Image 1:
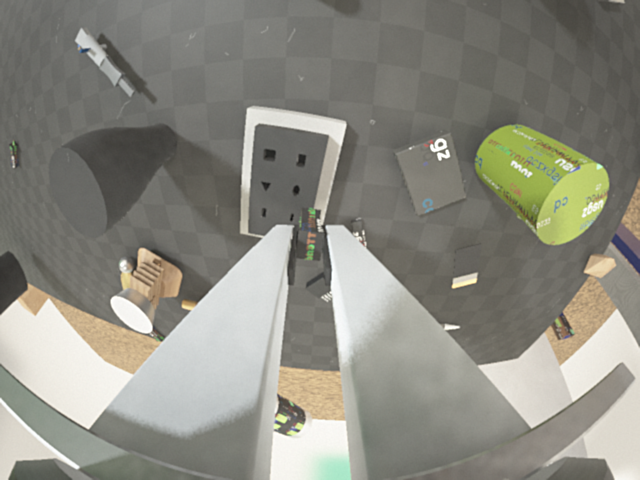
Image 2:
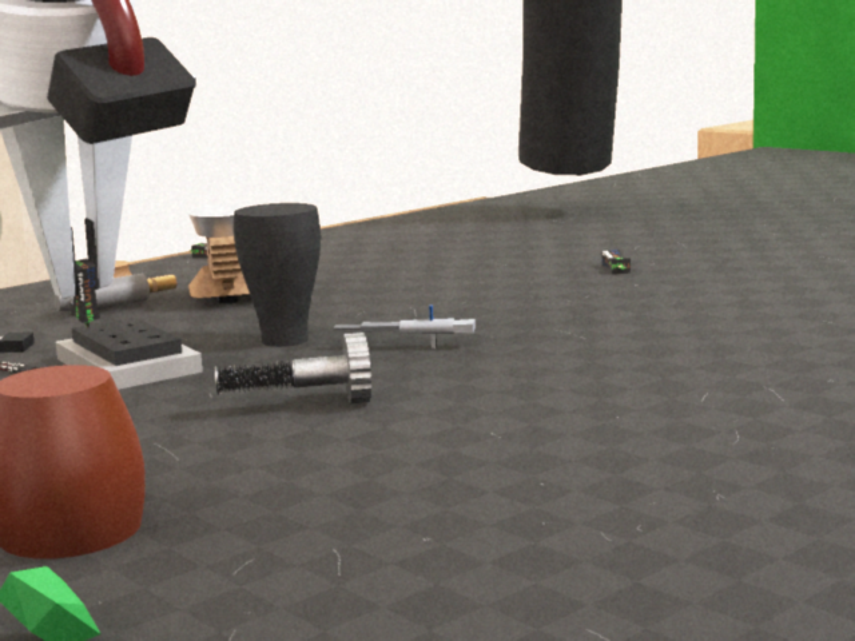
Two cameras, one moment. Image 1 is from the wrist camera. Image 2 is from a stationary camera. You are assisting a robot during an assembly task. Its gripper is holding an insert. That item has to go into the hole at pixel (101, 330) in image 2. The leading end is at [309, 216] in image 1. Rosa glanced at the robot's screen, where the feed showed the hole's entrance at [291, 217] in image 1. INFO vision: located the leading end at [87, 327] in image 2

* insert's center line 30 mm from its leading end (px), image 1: [309, 243]

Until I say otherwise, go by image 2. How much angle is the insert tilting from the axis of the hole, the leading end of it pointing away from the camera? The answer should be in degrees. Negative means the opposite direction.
+13

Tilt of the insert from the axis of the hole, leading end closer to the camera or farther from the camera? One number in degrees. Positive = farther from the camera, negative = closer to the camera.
+13
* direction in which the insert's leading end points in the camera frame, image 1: [-0.02, -0.41, 0.91]

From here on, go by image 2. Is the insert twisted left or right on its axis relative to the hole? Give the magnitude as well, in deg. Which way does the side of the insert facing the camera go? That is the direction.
Can't tell exactly from this view: somewhere between 13° left and 18° right. A closer look or another angle would help.

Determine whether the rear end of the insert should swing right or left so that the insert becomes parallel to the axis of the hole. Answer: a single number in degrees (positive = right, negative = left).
-1
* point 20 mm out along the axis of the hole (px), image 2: [97, 288]
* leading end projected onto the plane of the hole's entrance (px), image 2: [88, 335]

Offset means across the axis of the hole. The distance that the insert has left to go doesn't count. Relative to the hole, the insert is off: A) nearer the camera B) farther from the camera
A

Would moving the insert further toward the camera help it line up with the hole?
No
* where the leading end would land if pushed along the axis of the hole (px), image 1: [310, 211]
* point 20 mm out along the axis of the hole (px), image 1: [284, 242]

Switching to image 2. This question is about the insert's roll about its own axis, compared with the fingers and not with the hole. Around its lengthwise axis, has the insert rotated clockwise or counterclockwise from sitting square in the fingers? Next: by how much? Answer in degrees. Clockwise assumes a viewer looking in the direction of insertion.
Unclear from this view: probably between 15° clockwise and 16° counterclockwise. I'd look again from closer, or from another side.
